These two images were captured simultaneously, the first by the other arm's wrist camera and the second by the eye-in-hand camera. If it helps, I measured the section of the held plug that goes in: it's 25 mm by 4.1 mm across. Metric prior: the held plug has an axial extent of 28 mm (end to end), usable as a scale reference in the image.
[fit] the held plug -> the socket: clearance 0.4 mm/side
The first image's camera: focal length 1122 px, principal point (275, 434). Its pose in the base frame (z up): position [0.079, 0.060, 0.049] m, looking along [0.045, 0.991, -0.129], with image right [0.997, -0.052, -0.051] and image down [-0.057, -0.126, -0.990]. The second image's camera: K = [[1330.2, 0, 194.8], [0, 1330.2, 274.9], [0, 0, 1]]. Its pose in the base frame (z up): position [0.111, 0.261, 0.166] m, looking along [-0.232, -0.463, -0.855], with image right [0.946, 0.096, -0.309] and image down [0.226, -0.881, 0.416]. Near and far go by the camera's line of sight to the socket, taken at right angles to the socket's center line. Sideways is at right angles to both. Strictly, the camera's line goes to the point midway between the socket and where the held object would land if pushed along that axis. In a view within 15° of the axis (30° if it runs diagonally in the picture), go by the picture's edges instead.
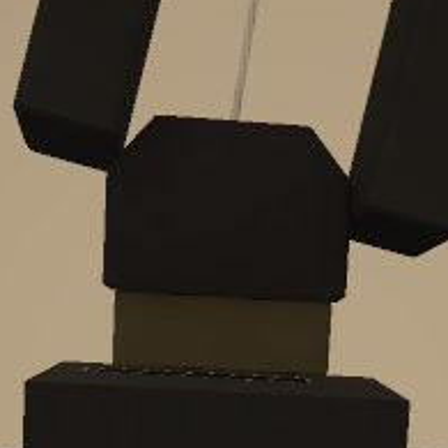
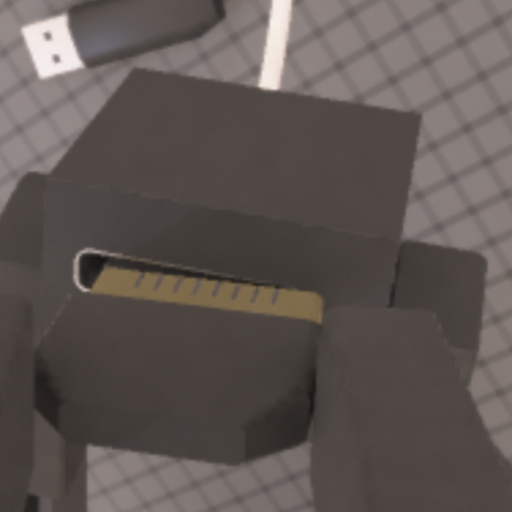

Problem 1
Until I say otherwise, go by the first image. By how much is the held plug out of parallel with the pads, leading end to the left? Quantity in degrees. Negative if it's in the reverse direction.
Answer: -12
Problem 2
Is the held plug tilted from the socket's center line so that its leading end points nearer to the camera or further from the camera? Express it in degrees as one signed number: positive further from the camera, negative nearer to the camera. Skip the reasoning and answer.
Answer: 0
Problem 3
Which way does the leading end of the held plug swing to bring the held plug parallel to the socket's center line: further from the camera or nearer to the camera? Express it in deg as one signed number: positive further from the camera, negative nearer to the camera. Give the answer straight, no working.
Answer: 0
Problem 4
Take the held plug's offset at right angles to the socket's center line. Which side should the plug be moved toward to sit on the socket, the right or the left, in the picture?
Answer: left
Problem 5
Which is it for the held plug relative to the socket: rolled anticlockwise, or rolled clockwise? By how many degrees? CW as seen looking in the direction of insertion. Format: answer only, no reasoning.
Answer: Anticlockwise, 4°
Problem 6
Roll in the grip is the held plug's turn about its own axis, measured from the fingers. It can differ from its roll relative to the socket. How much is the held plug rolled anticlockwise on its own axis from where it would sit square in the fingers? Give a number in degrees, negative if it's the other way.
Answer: 1
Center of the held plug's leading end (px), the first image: (220, 369)
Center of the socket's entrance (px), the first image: (197, 375)
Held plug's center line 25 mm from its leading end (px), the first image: (231, 148)
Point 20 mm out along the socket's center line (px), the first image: (205, 199)
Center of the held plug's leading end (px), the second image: (210, 295)
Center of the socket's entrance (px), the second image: (188, 289)
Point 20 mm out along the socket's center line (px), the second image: (145, 381)
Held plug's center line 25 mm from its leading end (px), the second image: (158, 417)
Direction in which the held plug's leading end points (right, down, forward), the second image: [0.21, -0.45, 0.87]
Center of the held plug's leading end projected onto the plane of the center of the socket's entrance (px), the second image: (211, 292)
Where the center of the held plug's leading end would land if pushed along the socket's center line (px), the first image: (220, 376)
